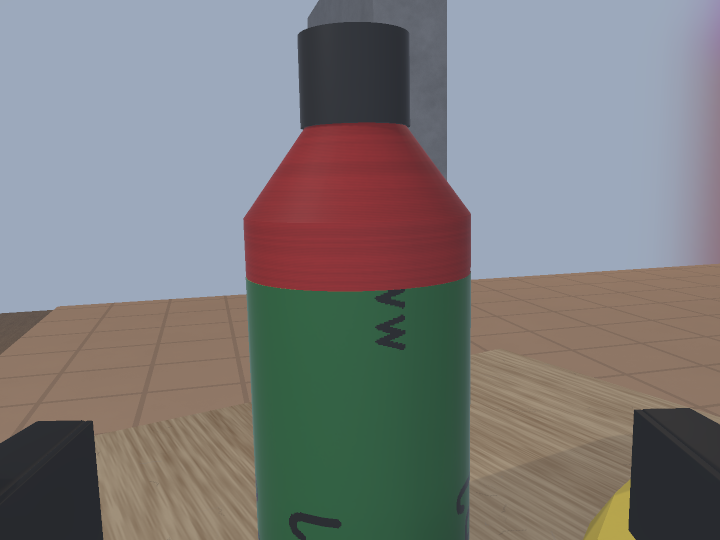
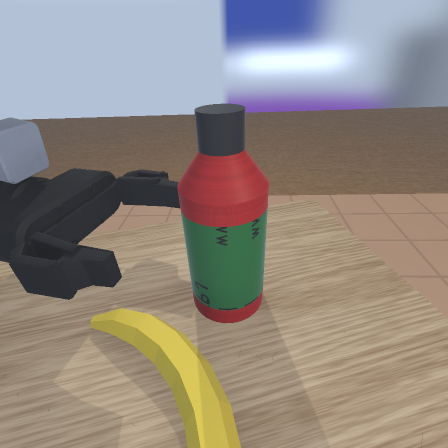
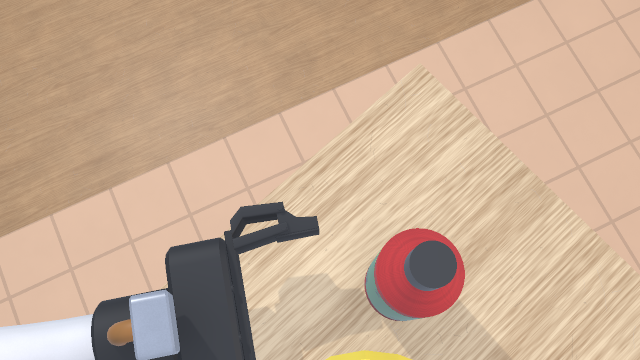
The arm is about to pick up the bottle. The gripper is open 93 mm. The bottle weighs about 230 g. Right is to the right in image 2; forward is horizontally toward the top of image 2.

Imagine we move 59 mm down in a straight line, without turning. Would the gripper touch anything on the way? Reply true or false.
true
